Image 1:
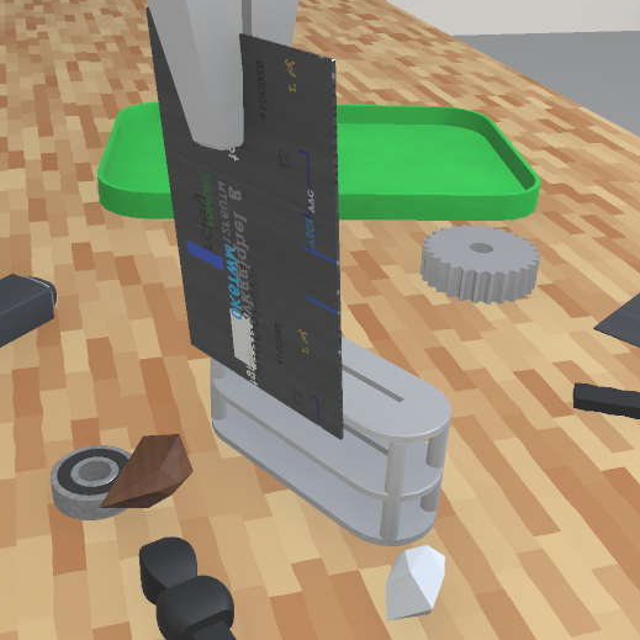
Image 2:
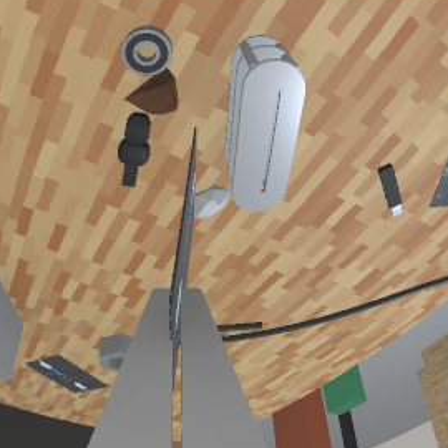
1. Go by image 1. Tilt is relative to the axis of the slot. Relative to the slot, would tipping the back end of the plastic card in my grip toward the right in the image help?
Yes
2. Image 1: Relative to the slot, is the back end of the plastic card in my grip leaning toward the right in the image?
No
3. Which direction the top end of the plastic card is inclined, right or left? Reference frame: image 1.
It is inclined to the left.
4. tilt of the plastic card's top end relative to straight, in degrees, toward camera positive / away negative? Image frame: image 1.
+4.3°
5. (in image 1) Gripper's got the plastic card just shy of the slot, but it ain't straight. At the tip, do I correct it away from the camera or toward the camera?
Toward
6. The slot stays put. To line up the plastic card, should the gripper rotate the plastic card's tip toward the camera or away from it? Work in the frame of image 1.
Rotate the tip 4.3° toward the camera.
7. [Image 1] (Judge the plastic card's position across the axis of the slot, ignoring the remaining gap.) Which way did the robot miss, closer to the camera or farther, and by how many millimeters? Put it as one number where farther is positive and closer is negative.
-33.0 mm
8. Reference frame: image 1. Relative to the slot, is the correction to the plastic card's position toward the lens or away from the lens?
Away from the lens
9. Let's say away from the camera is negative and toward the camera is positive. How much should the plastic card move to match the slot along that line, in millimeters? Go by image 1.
-33.0 mm
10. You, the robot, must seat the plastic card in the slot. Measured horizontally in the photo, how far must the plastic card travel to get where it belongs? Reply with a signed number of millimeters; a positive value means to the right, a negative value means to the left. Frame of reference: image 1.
+16.6 mm
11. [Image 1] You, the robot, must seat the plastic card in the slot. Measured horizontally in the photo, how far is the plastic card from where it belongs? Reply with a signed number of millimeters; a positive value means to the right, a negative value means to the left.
-16.6 mm
